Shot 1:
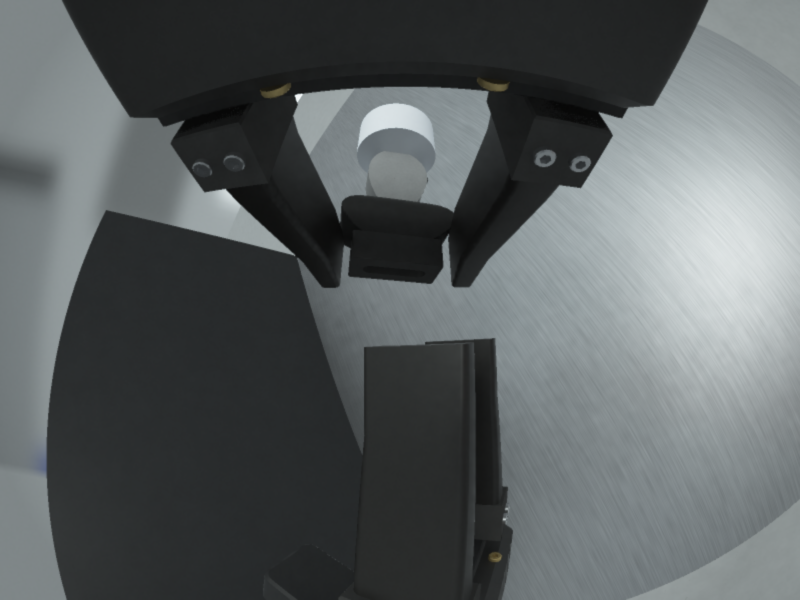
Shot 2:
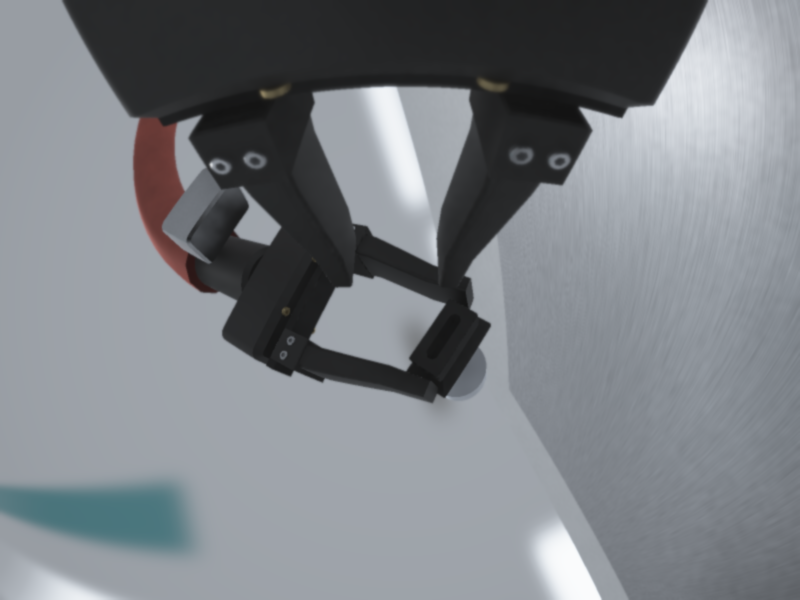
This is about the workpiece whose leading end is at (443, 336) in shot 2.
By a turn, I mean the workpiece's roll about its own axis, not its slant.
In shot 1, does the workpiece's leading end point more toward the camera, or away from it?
toward

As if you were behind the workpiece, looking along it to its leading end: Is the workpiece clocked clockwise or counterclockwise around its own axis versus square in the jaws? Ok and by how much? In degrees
12° counterclockwise
